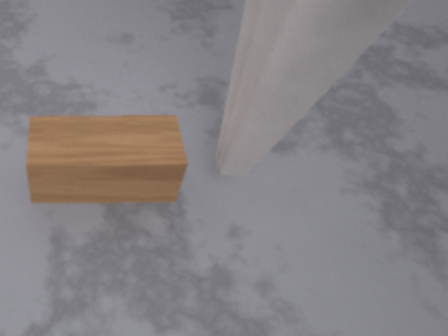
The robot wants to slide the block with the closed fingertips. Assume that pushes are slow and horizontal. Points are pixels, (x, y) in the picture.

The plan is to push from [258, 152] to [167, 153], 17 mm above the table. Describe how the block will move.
It slides along with almost no turn.
